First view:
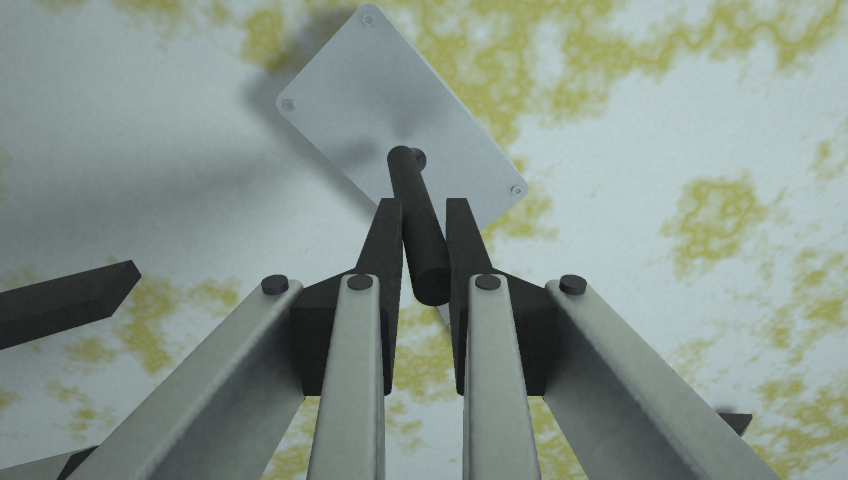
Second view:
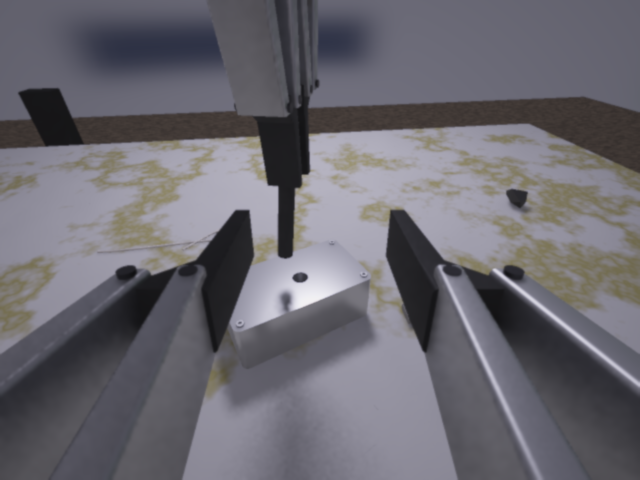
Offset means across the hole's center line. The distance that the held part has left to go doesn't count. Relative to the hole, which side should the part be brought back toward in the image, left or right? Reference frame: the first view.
Right

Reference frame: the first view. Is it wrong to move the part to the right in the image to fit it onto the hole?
No

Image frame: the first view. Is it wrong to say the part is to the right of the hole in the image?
Yes

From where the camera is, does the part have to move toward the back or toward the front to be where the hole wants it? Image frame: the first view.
back

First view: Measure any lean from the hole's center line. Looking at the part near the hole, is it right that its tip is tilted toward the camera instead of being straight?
Yes

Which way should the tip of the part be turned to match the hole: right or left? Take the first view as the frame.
Right
